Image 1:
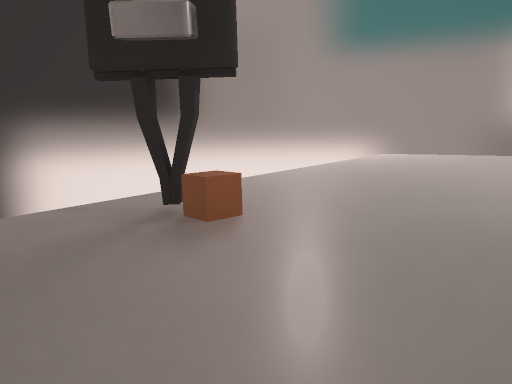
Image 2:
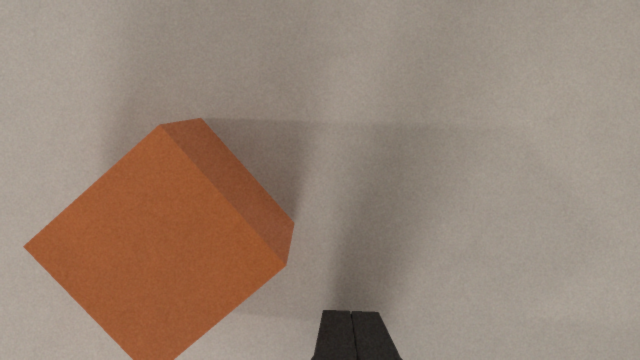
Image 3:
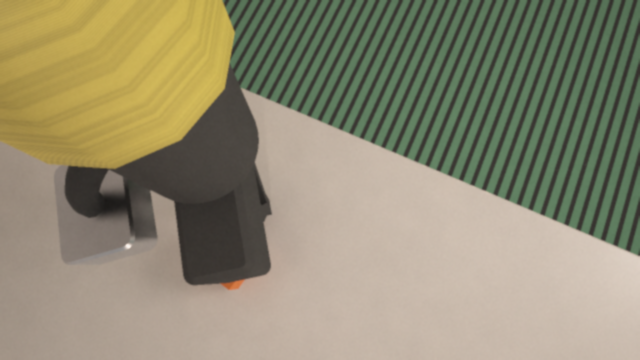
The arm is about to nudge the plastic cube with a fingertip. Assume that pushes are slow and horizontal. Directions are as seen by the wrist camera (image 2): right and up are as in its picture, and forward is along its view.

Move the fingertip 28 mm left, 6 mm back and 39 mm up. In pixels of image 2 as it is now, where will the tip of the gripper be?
(232, 193)

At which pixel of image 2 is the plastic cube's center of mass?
(179, 233)

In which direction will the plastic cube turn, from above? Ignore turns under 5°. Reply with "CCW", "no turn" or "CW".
CCW

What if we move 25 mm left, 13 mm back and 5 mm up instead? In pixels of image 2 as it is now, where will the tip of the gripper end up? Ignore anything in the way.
(243, 342)

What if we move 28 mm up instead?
(349, 235)

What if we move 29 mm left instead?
(233, 347)

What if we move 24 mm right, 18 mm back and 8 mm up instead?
(464, 334)

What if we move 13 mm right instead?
(401, 347)
